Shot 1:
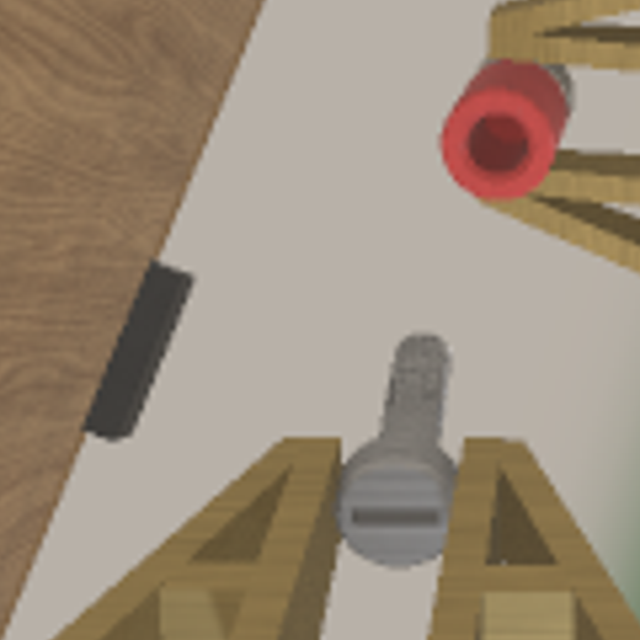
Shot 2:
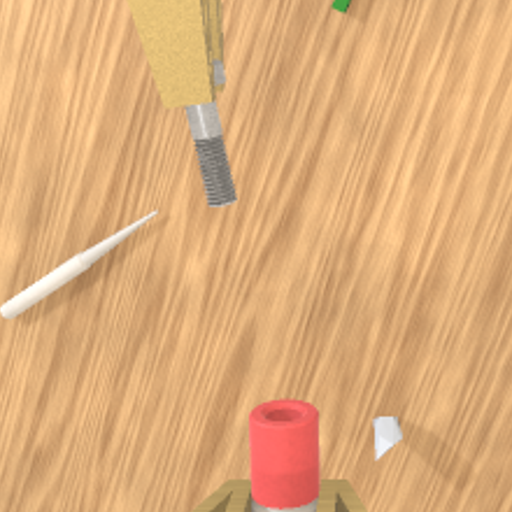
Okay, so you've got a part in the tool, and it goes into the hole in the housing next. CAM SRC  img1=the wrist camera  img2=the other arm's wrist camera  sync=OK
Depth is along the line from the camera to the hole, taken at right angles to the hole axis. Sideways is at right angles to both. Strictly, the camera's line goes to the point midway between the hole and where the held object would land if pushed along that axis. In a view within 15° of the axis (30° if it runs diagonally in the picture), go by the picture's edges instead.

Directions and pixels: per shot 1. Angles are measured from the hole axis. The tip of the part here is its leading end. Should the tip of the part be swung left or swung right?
It should be swung right.
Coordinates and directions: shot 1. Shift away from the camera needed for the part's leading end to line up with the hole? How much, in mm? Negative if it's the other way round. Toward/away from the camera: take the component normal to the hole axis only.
-8.9
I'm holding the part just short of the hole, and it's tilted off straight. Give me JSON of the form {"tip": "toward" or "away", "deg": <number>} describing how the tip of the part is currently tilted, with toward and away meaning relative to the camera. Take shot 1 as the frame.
{"tip": "toward", "deg": 7.2}
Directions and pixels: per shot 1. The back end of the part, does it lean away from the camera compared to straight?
Yes
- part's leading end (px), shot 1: [423, 356]
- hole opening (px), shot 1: [496, 145]
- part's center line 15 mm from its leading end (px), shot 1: [406, 457]
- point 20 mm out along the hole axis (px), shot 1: [468, 202]
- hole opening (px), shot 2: [283, 411]
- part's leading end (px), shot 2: [223, 203]
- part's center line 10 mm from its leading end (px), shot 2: [209, 143]
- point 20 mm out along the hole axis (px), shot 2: [280, 296]
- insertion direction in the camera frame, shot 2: [0.01, 0.98, 0.17]
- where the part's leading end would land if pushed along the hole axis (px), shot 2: [230, 409]
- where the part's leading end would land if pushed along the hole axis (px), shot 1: [480, 231]
